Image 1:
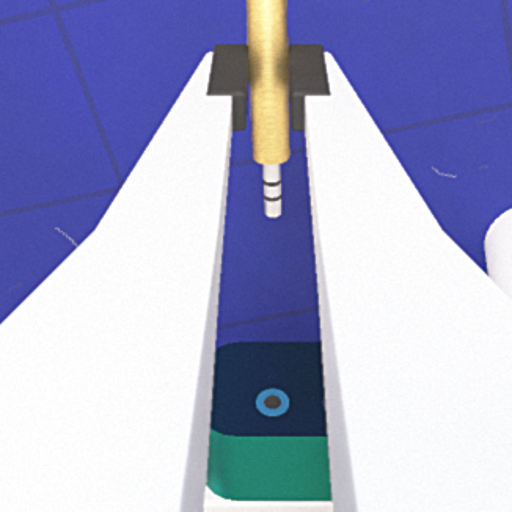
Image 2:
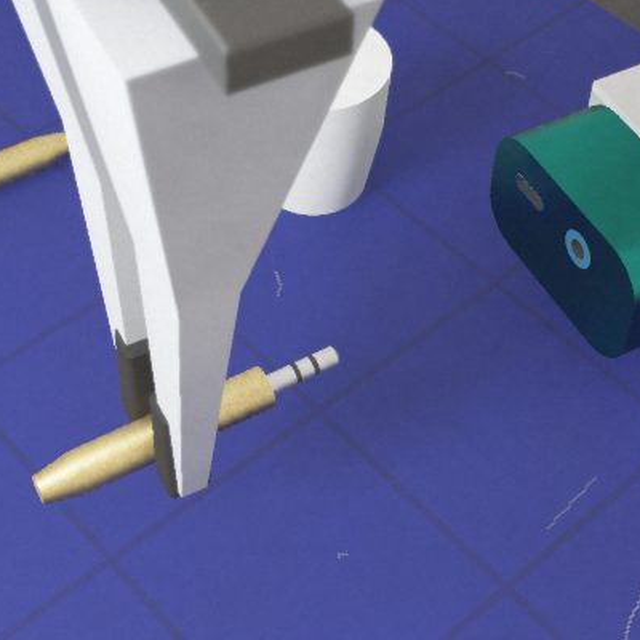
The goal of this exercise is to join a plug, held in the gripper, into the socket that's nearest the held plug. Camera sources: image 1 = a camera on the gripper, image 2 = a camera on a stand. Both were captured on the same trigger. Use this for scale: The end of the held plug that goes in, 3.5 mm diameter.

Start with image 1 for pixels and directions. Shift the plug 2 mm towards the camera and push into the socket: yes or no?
Yes. It's already straight, so go ahead.
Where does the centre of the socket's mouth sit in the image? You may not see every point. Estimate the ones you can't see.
[272, 402]
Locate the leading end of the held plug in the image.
[273, 214]
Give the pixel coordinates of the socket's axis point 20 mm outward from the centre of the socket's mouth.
[272, 335]
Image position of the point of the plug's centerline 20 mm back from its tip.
[270, 128]
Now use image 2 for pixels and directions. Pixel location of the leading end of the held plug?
[336, 354]
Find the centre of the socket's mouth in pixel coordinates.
[577, 249]
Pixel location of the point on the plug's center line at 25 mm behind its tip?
[207, 413]
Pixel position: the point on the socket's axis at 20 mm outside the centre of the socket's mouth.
[485, 286]
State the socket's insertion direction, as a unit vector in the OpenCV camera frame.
[0.89, -0.32, 0.32]
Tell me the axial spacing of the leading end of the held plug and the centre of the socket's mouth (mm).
50
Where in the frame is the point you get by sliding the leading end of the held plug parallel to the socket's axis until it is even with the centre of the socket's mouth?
[576, 257]
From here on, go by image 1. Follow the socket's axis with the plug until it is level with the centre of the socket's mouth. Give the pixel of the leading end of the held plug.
[272, 394]
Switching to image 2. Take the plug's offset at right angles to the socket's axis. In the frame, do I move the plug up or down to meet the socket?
up
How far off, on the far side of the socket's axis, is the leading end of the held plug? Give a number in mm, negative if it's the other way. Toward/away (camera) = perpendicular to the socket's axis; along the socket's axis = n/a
2
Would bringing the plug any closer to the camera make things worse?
No
